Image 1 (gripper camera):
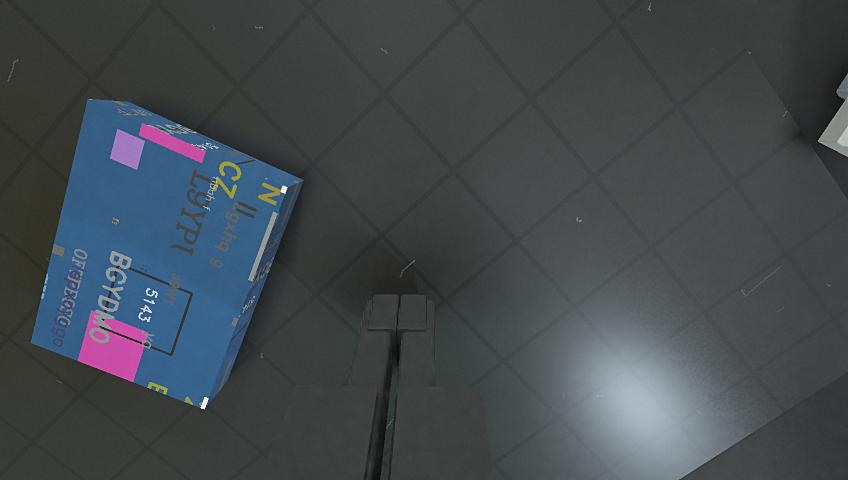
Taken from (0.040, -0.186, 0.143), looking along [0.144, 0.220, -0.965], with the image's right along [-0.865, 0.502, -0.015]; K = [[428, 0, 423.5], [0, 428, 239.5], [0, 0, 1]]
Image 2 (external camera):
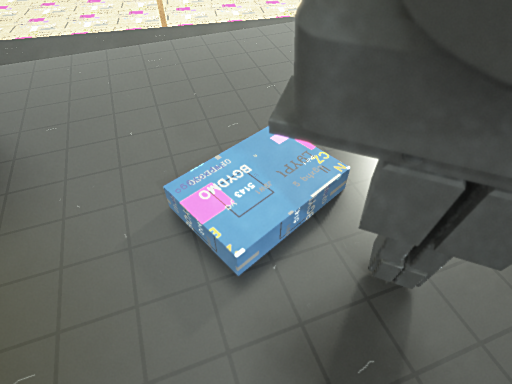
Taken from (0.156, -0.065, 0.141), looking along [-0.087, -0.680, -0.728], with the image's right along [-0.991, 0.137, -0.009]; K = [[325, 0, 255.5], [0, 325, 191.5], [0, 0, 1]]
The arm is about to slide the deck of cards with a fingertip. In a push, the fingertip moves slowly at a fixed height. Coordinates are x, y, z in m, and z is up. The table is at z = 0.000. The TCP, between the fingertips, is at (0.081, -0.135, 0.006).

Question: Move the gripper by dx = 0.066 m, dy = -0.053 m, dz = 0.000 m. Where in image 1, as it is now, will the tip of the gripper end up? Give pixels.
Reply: (156, 282)

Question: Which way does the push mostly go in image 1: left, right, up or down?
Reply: left

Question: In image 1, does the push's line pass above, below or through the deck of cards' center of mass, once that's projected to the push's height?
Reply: Below it

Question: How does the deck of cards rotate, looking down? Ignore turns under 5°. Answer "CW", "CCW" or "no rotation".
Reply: CW
